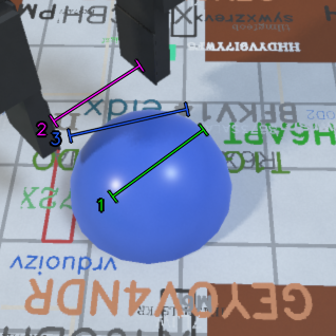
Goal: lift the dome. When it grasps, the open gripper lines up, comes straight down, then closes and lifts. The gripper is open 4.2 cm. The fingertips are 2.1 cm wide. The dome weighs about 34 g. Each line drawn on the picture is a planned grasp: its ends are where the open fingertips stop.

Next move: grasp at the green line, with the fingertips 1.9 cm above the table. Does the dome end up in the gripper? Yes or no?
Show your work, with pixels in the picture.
Open fingertips: (112, 196) and (203, 129)
Way in: a finger hits the dome at (101, 180).
Answer: No
